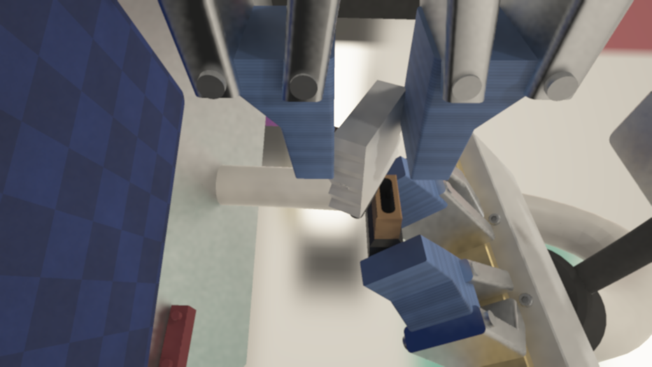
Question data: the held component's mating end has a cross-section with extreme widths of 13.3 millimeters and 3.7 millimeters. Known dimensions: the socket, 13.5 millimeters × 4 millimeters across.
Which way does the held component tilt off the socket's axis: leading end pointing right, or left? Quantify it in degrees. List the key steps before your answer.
Leading end at (363, 201)
20 mm back along its center line: (369, 143)
If it were straight, that would be at (366, 146)
The difference has a component of 2.7 px right
At about 4.39 px/mm, that's 2.7 / 4.39 = 0.6 mm
Its tail end leans asin(0.6 / 20) = 2° that way, so its leading end points left
=> 2° left
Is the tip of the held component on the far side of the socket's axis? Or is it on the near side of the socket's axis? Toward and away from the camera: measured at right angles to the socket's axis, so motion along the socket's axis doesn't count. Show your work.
Leading end at (363, 201), socket at (386, 194)
Gap along the axis ≈ 6.0 mm
Pushed straight in, it lands at (363, 215)
Its miss has a component of 22.6 px to the near side
Scale that way ≈ 2.74 px/mm
Offset = 22.6 / 2.74 = 8.2 mm
=> Near side
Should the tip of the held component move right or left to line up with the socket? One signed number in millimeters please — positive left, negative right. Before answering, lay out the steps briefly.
Leading end at (363, 201), socket at (386, 194)
Gap along the axis ≈ 6.0 mm
Pushed straight in, it lands at (363, 215)
Its miss has a component of 21.9 px left
Scale that way ≈ 3.56 px/mm
Offset = 21.9 / 3.56 = 6.2 mm
=> -6.2
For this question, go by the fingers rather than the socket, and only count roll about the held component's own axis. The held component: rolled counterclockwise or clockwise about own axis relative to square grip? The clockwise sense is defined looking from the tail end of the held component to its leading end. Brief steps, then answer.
Across its leading end, its midline runs from (357, 199) to (369, 204)
Square in the fingers, that would run from (357, 201) to (370, 201)
So it's rolled about 26° clockwise
=> Clockwise
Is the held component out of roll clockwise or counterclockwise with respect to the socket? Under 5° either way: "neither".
Clockwise
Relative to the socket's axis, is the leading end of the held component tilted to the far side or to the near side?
Near side
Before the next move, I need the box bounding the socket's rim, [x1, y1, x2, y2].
[378, 178, 395, 213]
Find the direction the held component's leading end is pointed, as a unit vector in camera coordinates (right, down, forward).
[0.01, 0.70, 0.71]
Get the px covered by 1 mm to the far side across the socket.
2.6
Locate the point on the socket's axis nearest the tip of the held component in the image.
(388, 180)
